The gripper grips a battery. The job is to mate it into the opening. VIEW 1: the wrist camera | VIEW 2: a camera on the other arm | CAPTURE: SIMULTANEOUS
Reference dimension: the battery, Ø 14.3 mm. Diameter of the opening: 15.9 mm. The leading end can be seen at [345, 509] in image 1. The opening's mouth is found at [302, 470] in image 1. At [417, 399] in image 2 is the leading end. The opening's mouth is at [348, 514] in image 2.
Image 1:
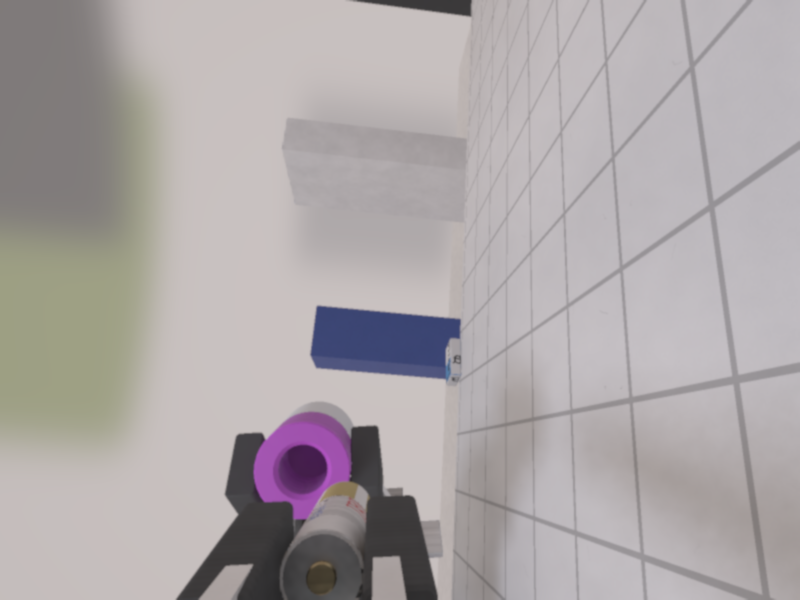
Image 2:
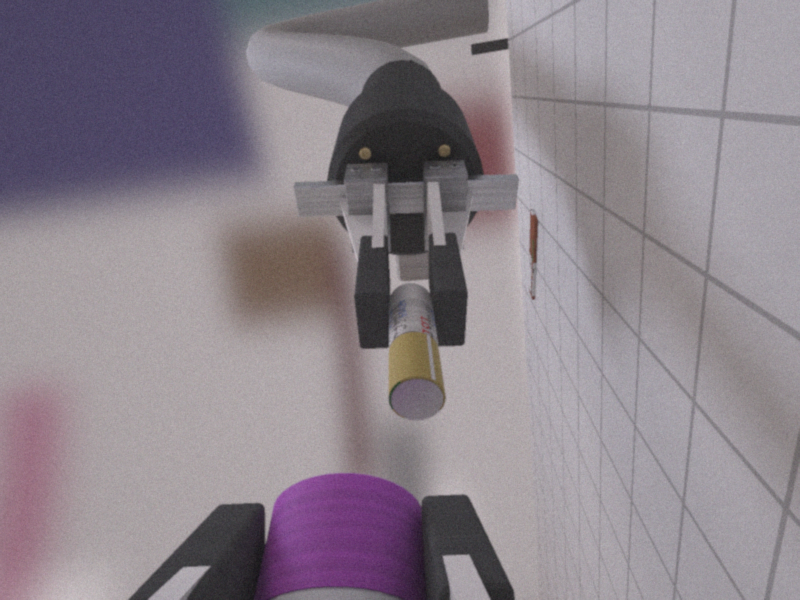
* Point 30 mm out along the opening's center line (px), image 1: [285, 504]
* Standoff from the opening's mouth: 28 mm
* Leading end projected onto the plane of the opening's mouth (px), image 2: [422, 504]
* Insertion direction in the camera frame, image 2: [0.01, 0.61, -0.79]
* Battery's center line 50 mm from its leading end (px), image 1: [322, 576]

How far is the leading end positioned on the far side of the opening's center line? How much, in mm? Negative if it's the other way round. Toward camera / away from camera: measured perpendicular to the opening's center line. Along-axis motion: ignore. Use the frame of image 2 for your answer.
-4
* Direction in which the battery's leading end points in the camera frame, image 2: [0.02, 0.49, -0.87]

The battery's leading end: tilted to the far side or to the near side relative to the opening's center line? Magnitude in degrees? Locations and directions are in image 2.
Near side, 8°

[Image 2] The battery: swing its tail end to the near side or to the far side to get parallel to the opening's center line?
Near side

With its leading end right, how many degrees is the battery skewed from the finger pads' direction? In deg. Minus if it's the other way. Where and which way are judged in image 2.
1
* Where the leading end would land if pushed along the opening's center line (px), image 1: [350, 477]
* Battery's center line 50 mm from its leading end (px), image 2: [410, 301]
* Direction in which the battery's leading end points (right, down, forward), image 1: [-0.03, 0.20, 0.98]
